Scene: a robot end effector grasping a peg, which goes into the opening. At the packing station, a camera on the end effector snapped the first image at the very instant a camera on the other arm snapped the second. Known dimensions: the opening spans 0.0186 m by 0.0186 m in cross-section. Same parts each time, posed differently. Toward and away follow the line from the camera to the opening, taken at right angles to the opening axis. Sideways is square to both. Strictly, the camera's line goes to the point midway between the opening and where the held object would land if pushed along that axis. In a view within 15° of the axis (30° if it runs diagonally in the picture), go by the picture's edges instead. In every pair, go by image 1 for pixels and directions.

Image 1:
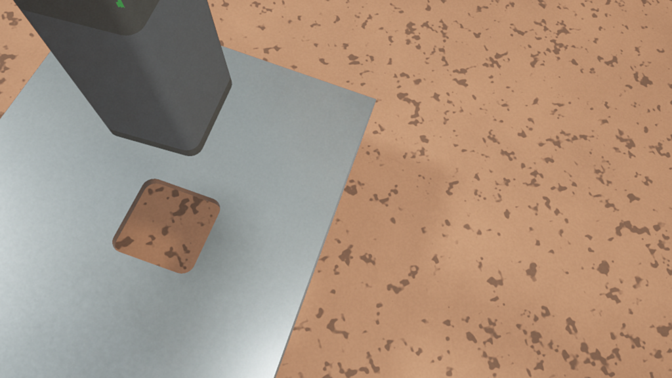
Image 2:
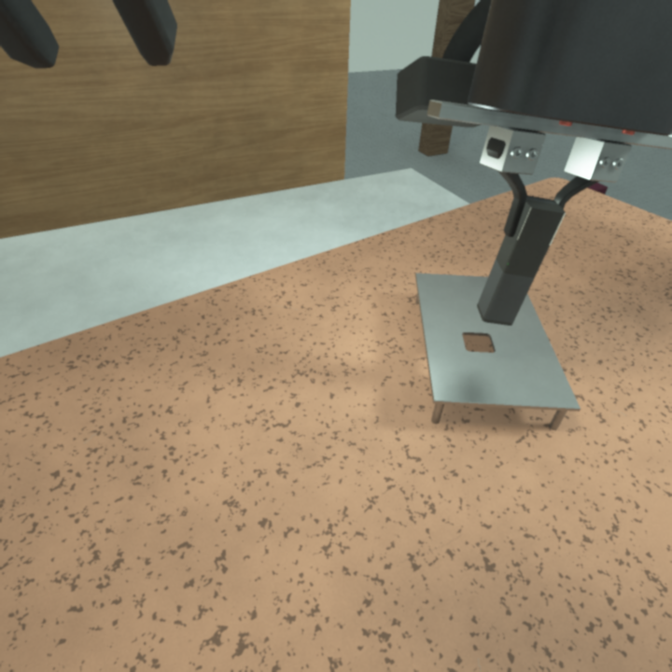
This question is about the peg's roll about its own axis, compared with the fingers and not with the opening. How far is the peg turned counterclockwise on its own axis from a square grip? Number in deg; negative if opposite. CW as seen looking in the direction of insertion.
-17.4
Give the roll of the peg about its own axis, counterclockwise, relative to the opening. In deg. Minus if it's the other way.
+0.9
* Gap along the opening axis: 30.9 mm

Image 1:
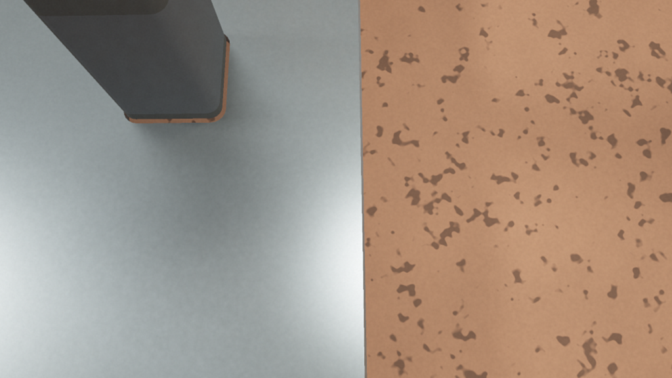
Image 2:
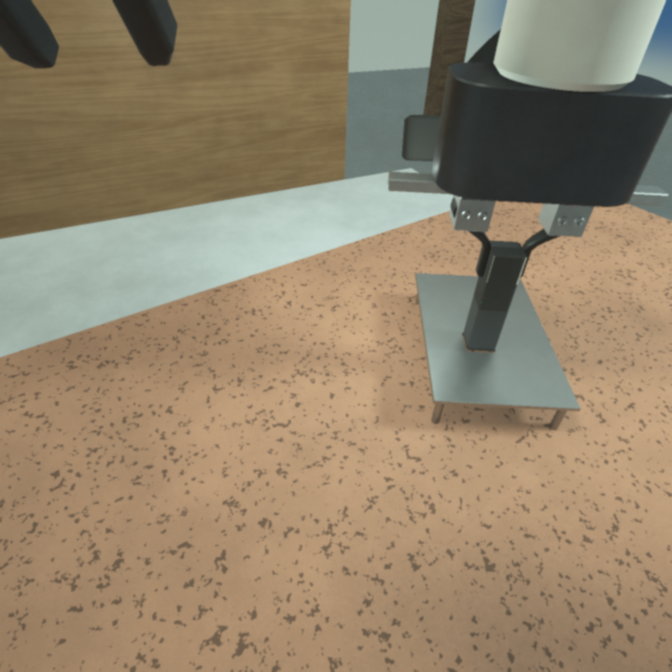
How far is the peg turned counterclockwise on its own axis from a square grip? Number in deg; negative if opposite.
0.0
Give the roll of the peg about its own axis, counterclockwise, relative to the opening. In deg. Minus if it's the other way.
0.0
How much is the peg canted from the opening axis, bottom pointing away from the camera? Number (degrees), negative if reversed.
0.0
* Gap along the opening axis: 0.7 mm

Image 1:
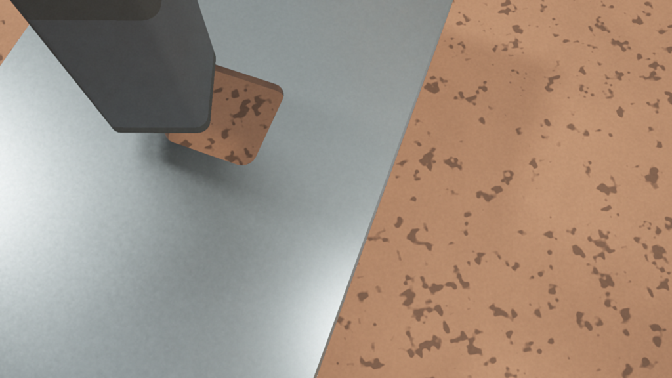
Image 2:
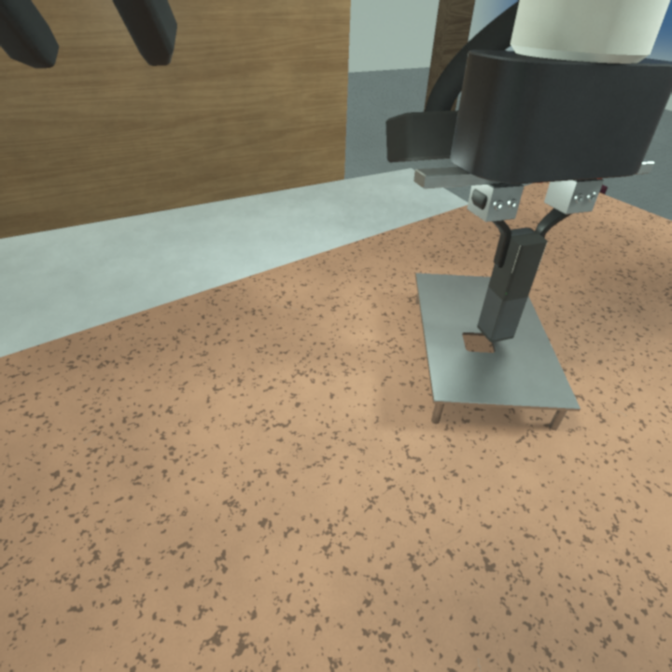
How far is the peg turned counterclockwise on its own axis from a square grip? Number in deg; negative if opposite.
0.0
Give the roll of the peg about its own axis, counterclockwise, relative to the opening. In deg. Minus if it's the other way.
+20.4
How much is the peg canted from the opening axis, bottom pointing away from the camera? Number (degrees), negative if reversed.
+0.9
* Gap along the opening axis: 7.0 mm

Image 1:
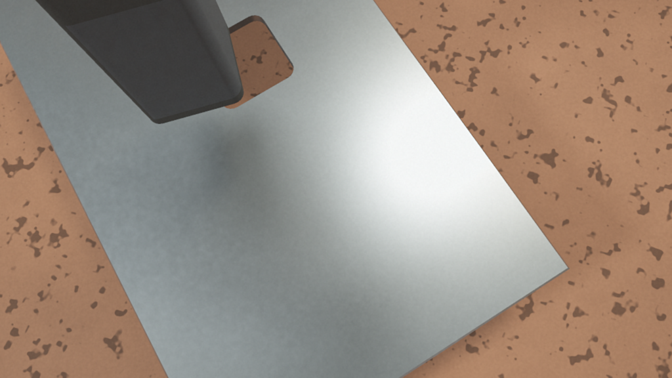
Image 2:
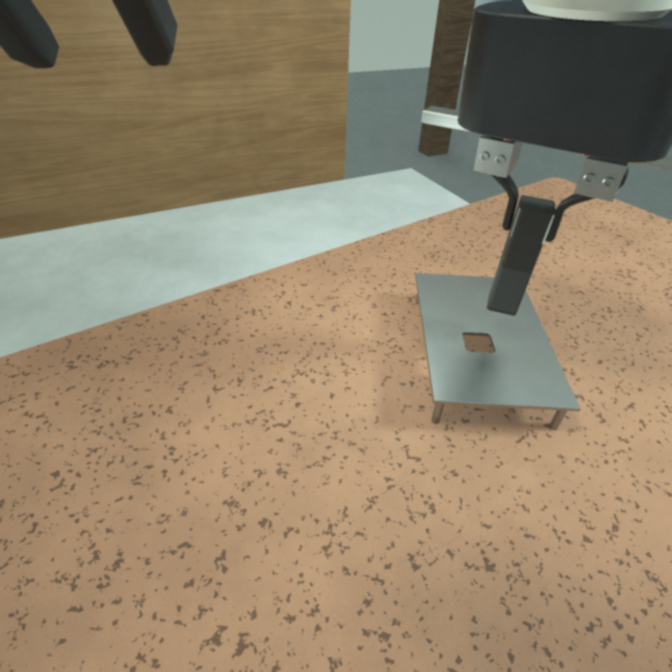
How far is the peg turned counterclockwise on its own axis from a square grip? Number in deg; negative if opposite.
+14.9
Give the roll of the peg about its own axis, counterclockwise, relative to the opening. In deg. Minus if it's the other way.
-16.3
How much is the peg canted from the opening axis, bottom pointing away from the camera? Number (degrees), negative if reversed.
-2.3
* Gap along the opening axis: 23.2 mm

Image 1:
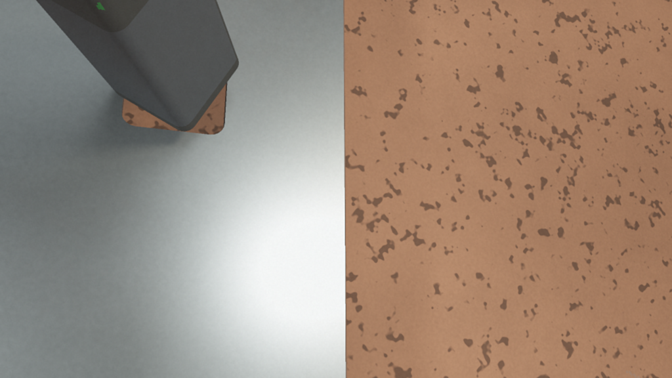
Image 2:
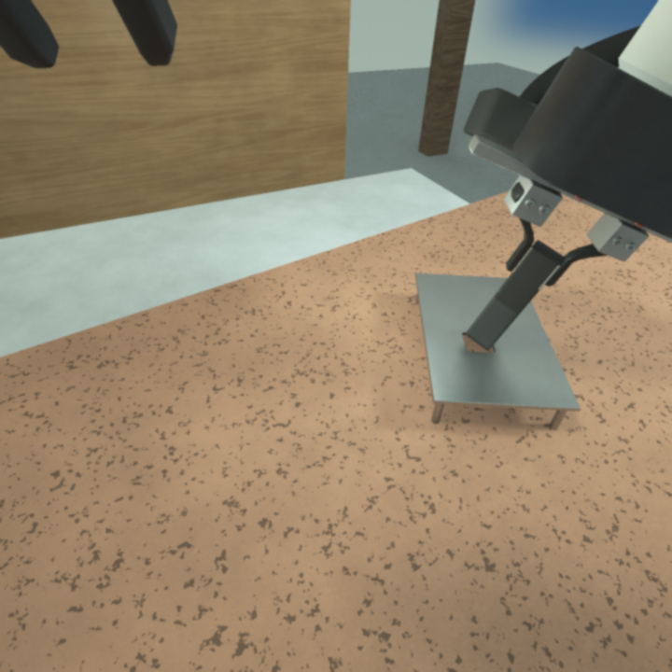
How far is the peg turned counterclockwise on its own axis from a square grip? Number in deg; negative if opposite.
-31.5
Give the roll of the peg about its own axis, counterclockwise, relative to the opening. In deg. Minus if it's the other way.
-31.5
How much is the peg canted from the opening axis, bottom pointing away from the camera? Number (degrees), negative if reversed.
-0.4
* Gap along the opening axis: 4.2 mm
